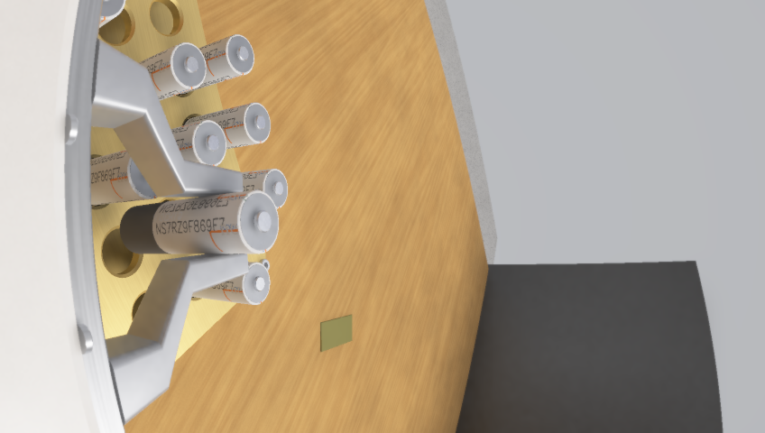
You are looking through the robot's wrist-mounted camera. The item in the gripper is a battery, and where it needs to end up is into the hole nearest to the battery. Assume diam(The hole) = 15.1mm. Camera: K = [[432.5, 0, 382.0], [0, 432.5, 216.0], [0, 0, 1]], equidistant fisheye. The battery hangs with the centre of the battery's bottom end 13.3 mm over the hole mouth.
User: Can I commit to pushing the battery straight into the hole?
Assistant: Not yet. Move the battery 6.9 mm toward the bottom of the picture and 2.3 mm away from the viewer. Then slide it straight in.
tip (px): [138, 229]
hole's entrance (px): [122, 251]
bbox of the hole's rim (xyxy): [103, 228, 141, 274]
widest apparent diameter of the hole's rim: 47 px
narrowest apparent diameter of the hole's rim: 37 px
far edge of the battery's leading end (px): [157, 230]
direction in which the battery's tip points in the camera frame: [-0.91, 0.06, 0.42]
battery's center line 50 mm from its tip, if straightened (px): [261, 227]
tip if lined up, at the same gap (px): [144, 252]
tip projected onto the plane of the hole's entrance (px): [117, 230]
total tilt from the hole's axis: 1.7°
